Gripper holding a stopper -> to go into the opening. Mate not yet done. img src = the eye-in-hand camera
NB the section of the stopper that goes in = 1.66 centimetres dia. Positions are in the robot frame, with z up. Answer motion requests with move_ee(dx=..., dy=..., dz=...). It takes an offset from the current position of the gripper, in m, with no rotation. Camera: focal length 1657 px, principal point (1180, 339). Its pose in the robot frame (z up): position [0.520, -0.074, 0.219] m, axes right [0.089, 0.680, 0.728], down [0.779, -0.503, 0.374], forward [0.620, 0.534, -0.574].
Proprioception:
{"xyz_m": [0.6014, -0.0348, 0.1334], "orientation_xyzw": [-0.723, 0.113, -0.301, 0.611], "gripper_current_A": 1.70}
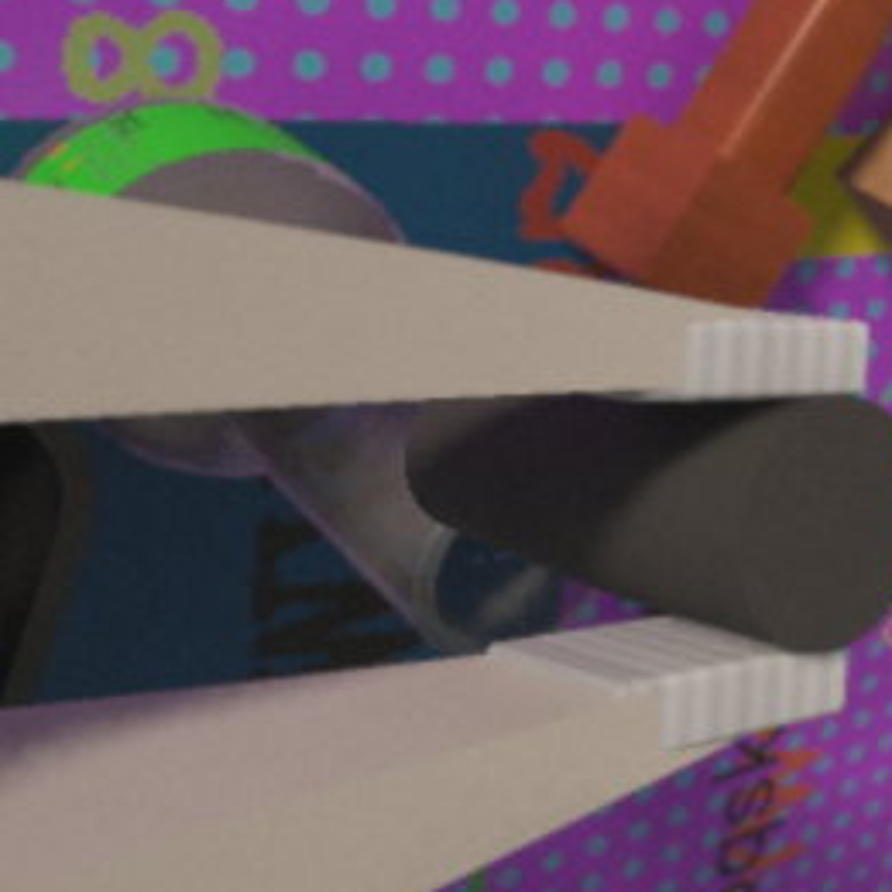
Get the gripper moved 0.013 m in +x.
move_ee(dx=0.0130, dy=0.0000, dz=0.0000)
